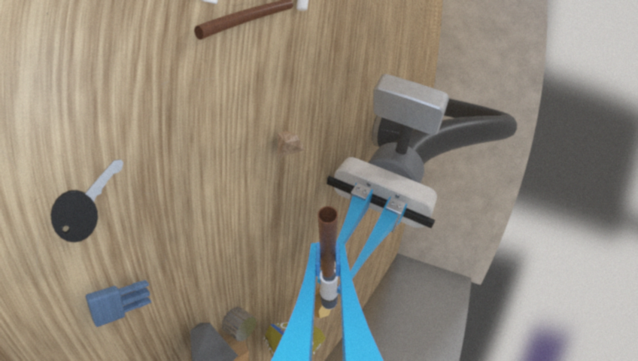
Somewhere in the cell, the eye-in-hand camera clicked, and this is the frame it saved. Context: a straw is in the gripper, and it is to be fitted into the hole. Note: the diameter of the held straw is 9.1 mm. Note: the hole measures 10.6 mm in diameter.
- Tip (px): (327, 271)
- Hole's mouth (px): (328, 275)
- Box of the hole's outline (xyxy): [322, 269, 335, 281]
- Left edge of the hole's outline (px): (322, 275)
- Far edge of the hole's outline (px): (328, 269)
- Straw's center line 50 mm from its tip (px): (327, 245)
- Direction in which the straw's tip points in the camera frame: [0.03, 0.59, 0.81]
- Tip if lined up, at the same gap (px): (328, 269)
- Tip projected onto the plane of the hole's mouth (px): (327, 277)
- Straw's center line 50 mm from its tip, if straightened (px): (327, 241)
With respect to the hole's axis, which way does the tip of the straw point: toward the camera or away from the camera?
Away
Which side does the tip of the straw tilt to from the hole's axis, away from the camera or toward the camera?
Away
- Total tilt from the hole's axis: 3°
